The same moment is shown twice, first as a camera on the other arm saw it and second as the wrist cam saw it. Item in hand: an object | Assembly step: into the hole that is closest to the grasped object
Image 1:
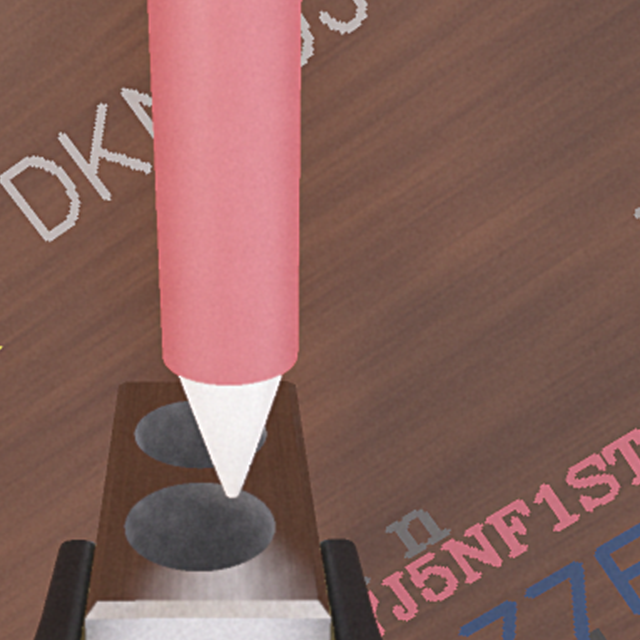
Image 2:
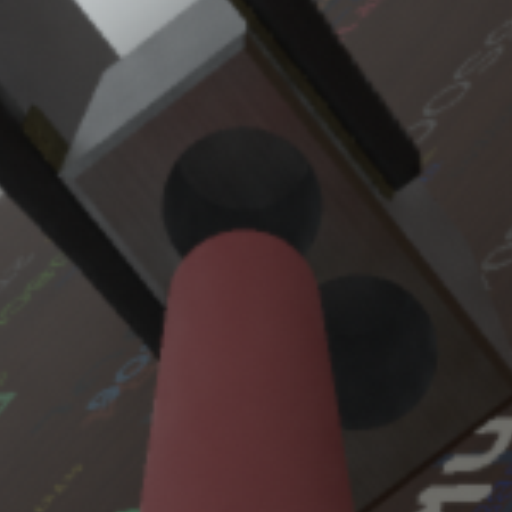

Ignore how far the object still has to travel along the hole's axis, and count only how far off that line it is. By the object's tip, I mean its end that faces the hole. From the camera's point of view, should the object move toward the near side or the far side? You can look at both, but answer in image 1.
Toward the near side.
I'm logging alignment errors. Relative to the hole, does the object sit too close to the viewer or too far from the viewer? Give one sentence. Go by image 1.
It sits too far from the viewer.
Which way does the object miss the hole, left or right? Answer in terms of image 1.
right
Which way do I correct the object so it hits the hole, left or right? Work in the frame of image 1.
left
